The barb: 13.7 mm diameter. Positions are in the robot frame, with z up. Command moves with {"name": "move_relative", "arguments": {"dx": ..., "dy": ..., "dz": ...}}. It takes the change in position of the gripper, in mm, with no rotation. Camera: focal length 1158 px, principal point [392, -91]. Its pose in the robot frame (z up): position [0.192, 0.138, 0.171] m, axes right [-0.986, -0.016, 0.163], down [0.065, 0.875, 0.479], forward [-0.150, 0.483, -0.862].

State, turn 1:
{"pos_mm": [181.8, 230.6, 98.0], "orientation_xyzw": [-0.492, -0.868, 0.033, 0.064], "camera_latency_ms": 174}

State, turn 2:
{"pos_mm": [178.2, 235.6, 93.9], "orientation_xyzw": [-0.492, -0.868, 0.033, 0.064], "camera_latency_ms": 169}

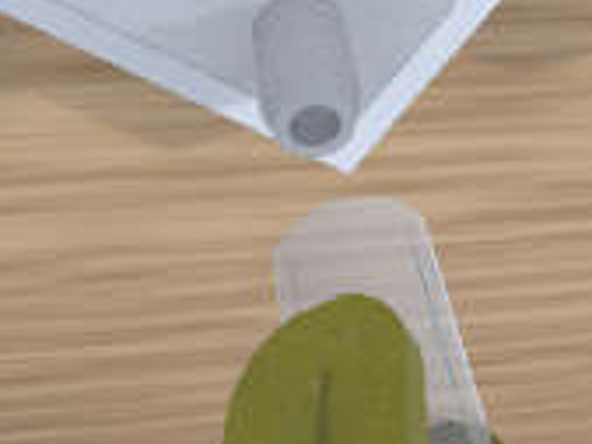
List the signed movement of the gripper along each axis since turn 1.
[-3.6, 5.0, -4.1]

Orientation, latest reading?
[-0.492, -0.868, 0.033, 0.064]

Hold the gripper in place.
{"name": "move_relative", "arguments": {"dx": 0.0, "dy": 0.0, "dz": 0.0}}
